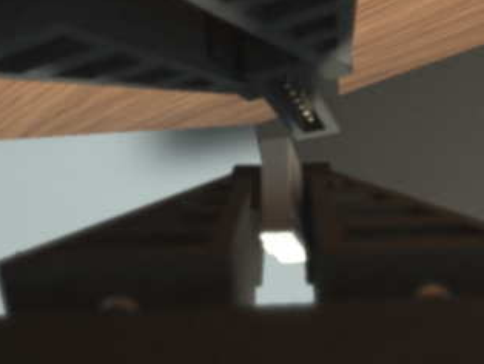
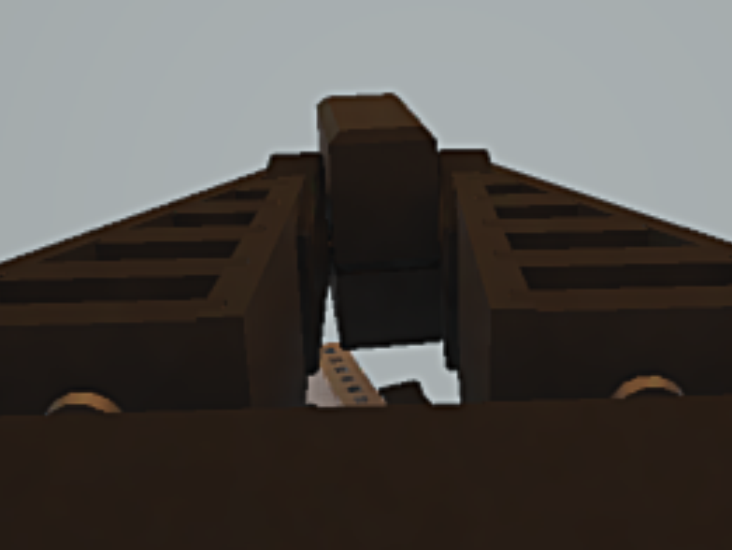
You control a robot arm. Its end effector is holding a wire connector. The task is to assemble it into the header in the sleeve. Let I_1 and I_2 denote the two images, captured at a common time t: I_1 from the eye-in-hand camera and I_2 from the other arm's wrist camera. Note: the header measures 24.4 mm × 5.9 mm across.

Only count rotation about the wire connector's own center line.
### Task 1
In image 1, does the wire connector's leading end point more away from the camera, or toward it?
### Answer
Away
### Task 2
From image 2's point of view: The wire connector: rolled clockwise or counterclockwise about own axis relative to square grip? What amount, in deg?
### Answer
8.0 deg clockwise
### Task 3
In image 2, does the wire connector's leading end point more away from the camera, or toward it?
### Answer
Toward
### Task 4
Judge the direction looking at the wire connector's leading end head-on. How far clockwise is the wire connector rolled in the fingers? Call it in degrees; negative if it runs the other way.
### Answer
8.0
